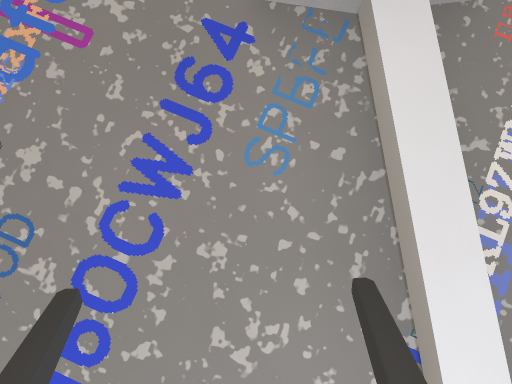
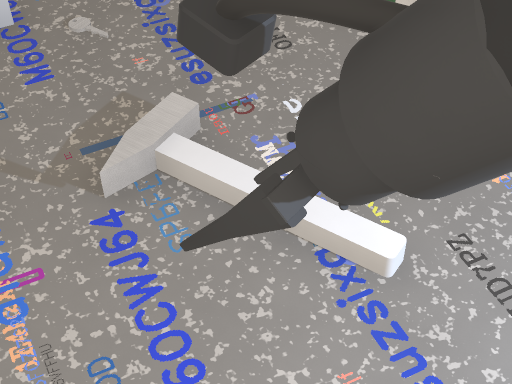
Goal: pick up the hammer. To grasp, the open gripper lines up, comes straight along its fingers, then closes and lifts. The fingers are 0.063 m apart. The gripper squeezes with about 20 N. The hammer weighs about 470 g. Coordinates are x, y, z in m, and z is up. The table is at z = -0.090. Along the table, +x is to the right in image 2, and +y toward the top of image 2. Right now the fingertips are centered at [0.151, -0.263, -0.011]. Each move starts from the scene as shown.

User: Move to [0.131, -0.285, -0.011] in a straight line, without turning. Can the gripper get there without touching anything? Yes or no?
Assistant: Yes

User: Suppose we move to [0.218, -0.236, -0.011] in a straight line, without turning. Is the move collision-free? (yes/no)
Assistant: yes

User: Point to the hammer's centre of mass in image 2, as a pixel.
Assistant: [167, 145]

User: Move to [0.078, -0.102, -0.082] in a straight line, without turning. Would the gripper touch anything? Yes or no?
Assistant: Yes

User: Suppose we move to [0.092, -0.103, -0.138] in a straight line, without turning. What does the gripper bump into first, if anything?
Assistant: The hammer
